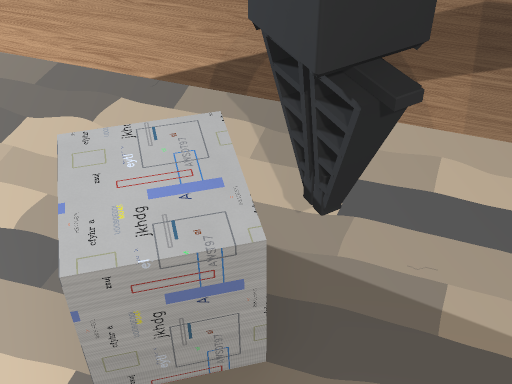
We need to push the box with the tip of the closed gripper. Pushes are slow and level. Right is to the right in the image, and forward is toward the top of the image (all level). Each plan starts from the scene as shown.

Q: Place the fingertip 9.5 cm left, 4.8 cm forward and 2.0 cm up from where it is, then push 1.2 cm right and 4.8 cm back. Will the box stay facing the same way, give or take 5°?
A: Yes.

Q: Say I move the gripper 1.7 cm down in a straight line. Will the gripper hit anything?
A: No

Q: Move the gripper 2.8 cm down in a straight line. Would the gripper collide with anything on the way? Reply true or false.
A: false

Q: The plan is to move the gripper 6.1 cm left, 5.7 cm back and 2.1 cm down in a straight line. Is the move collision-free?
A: No
